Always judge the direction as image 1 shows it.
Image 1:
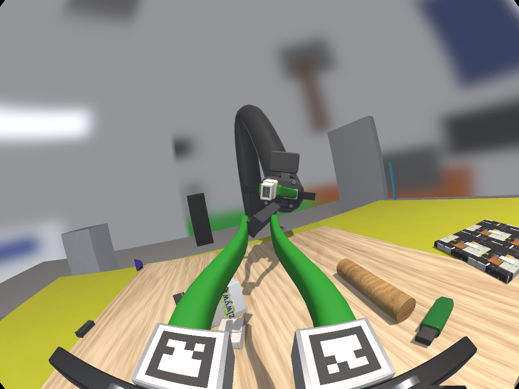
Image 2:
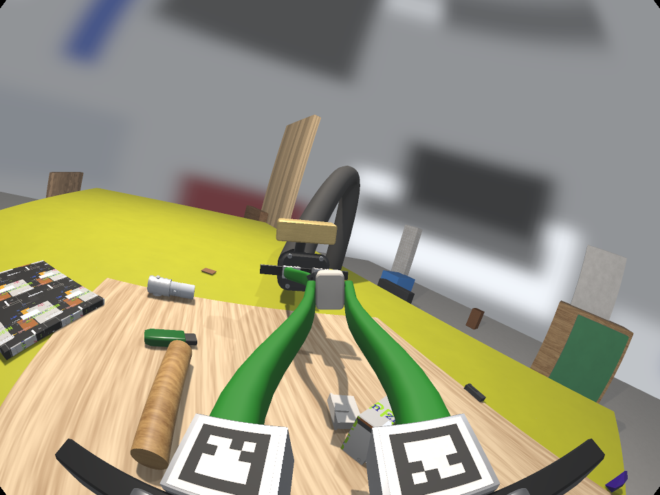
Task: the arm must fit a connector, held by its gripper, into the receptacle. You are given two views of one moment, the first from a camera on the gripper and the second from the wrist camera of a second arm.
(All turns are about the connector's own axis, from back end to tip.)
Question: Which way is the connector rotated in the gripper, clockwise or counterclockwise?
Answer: clockwise
